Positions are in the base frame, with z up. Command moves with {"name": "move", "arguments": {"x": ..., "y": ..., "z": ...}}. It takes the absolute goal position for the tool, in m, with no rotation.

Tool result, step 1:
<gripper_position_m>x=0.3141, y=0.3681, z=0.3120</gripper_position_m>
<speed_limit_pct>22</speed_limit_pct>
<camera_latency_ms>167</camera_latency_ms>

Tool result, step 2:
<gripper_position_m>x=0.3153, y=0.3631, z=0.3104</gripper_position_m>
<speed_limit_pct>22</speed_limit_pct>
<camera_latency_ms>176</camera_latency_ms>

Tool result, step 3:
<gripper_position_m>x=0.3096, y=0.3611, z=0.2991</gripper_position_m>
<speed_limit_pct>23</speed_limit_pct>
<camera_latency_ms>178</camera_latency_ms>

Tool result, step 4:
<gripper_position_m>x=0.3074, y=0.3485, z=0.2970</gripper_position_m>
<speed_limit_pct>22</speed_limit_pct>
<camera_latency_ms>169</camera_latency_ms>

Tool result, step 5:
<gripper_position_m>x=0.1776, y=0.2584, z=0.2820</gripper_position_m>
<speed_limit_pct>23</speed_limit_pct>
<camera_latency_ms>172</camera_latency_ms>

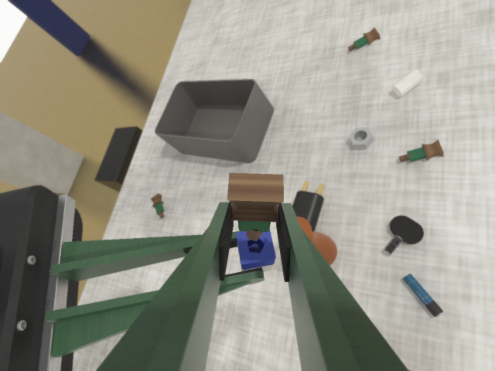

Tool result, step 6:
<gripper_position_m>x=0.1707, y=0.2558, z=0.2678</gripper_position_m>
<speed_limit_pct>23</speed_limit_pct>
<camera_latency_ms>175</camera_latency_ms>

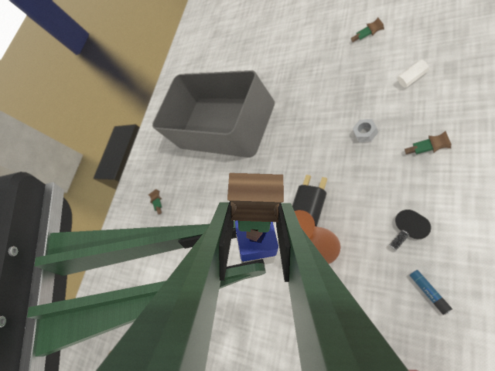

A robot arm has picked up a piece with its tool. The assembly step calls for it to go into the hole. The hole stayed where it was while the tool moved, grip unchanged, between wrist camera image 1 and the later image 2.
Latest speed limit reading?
23%
